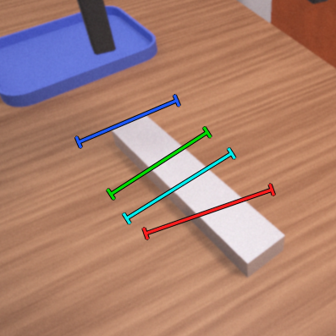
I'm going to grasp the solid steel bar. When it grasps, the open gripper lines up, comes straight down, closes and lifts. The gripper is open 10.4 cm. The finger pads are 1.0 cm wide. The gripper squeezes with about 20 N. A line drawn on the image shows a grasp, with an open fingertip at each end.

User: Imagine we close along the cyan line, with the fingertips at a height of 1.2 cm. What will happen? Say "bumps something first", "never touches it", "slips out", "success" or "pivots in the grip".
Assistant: success
